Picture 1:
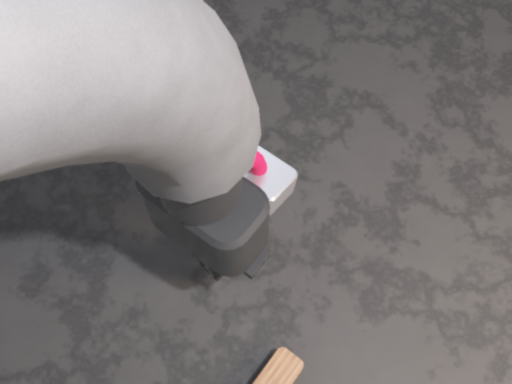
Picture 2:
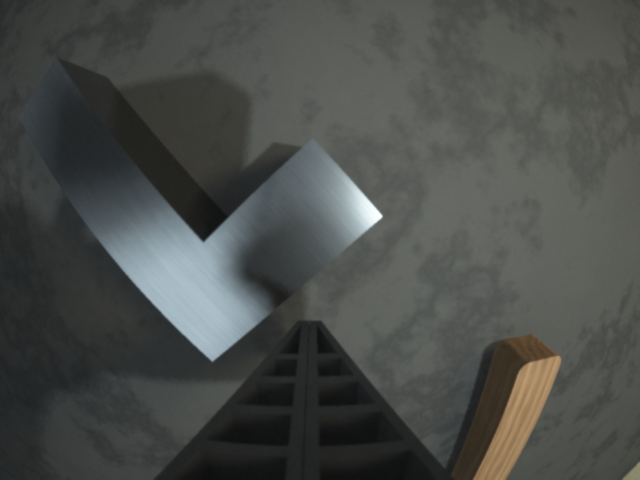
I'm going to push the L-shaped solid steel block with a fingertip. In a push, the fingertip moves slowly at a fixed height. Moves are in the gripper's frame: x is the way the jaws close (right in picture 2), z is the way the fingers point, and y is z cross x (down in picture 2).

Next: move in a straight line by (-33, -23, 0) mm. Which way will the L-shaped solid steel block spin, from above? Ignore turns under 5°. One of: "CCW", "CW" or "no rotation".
CW

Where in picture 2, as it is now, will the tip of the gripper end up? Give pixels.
(207, 274)
